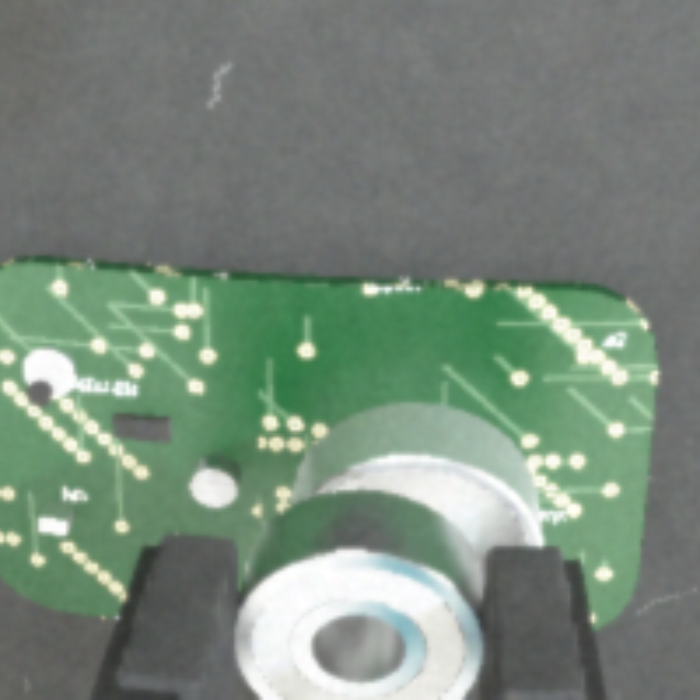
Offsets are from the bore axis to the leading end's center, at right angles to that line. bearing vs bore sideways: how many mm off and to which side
5.9 mm, left

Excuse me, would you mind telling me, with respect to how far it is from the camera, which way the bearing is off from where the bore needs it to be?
Too near the camera
